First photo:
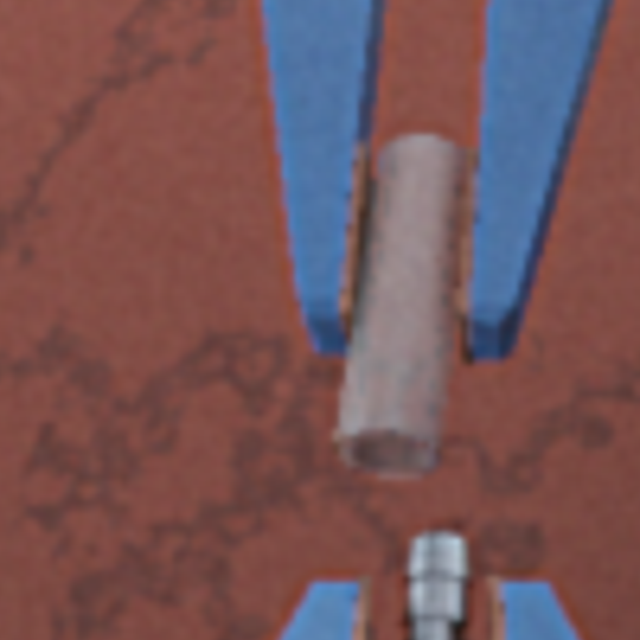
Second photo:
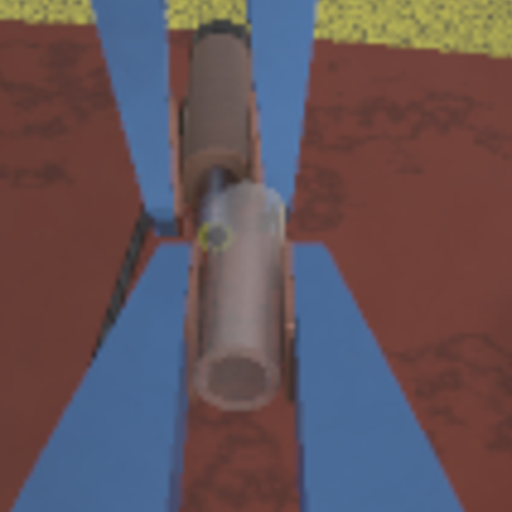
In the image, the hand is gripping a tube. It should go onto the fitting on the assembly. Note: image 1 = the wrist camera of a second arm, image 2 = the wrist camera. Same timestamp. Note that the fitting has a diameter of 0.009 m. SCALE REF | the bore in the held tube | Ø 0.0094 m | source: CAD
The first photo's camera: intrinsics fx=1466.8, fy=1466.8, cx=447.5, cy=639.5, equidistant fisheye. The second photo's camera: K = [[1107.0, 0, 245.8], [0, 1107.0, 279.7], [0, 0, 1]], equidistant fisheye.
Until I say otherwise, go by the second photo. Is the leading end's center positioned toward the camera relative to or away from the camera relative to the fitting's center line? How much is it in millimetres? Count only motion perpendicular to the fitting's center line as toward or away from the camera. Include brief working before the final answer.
The second photo: leading end at (248, 211), fitting at (215, 237)
The first photo: leading end at (387, 455), fitting at (439, 543)
Let g be the gap along the axis, d the offset away from the second photo's camera, and s the offset to the right in the second photo
s ≈ 6.2 mm
In the second photo it looks -4.7 mm out along the axis: 0.49 g + 0.87 d - 0.03 s = -4.7
In the first photo it looks 10.6 mm out along the axis: 0.95 g - 0.3 d - 0.02 s = 10.6
Solving: g = 8.2 mm, d = -9.8 mm
=> Toward, 9.8 mm
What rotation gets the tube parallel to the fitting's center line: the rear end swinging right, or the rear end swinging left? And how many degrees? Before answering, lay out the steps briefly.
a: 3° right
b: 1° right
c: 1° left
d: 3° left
Leading end at (248, 211)
30 mm back along its center line: (241, 314)
If it were straight, that would be at (251, 301)
The difference has a component of 10.2 px left
At about 6.26 px/mm, that's 10.2 / 6.26 = 1.6 mm
Its rear end leans asin(1.6 / 30) = 3° that way, so its leading end points right
=> a
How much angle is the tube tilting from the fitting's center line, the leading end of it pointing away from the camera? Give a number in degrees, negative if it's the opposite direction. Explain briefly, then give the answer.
Leading end at (248, 211)
30 mm back along its center line: (241, 314)
If it were straight, that would be at (251, 301)
The difference has a component of 14.1 px away from the camera
At about 5.24 px/mm, that's 14.1 / 5.24 = 2.7 mm
Its rear end leans asin(2.7 / 30) = 5° that way, so its leading end points toward the camera
=> -5
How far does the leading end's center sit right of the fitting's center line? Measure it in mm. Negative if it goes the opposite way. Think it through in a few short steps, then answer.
Leading end at (248, 211), fitting at (215, 237)
Gap along the axis ≈ 8.1 mm
Pushed straight on, it lands at (248, 191)
Its miss has a component of 32.5 px right
Scale that way ≈ 5.24 px/mm
Offset = 32.5 / 5.24 = 6.2 mm
=> 6.2
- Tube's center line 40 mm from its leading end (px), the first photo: (422, 195)
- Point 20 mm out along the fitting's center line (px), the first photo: (445, 399)
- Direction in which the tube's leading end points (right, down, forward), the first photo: [-0.10, 0.94, -0.32]
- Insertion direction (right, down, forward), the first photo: [-0.04, 0.97, -0.24]
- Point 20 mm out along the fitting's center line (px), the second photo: (214, 292)
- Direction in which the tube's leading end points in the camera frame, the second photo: [0.04, -0.60, 0.80]
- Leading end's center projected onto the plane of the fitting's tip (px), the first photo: (384, 517)
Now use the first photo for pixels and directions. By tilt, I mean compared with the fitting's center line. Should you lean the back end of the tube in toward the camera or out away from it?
toward
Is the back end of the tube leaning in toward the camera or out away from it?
away
